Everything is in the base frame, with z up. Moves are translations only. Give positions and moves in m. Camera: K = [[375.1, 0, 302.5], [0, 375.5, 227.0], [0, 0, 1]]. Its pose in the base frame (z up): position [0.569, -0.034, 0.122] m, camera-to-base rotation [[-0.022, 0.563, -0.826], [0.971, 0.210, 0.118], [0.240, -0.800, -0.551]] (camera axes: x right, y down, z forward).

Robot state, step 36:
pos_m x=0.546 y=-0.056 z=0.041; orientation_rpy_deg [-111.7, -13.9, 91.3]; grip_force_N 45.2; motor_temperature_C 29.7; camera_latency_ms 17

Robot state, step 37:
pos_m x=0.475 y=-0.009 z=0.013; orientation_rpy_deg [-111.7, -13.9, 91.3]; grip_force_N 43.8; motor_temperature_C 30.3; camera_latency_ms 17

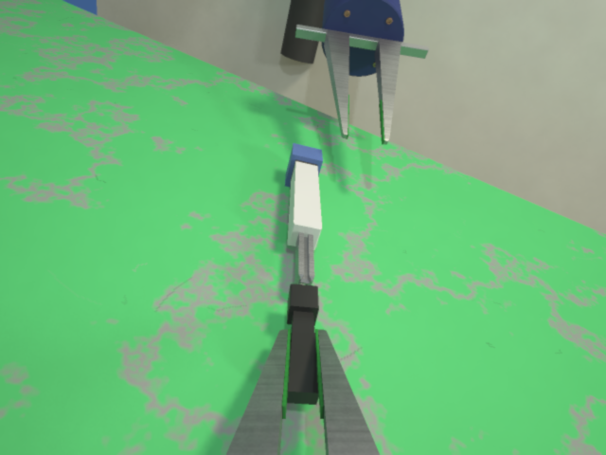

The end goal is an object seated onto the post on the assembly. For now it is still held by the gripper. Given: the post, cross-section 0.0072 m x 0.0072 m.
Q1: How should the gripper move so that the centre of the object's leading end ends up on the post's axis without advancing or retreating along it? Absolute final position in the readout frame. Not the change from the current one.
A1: x=0.475 y=-0.008 z=0.012
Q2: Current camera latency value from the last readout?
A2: 17 ms
